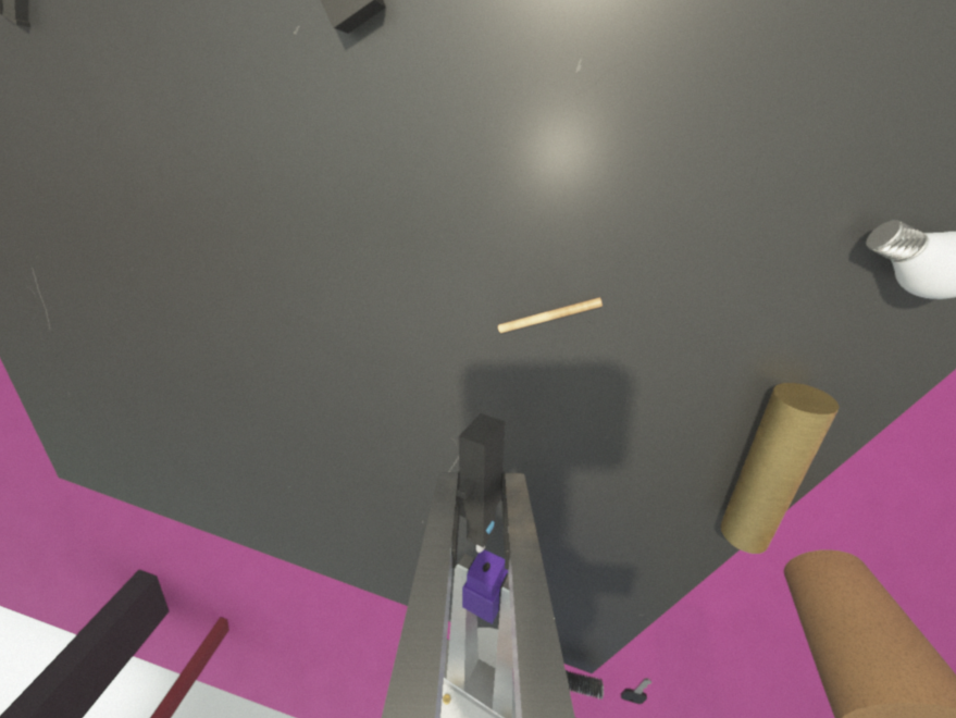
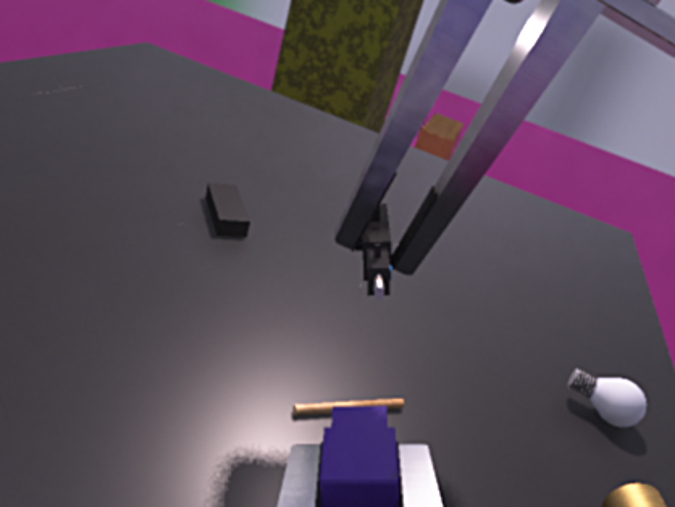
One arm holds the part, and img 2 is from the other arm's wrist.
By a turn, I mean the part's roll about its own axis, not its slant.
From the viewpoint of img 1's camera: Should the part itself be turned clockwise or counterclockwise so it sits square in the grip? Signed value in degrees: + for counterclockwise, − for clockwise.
+28

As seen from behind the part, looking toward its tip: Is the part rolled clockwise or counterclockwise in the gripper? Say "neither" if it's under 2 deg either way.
clockwise
